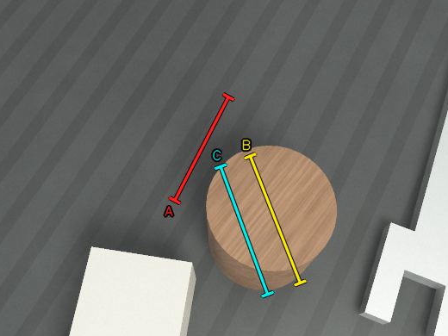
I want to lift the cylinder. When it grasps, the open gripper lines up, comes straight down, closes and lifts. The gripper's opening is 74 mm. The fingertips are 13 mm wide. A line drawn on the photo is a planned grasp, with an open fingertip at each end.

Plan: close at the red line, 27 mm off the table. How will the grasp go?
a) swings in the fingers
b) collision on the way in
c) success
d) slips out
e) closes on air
e
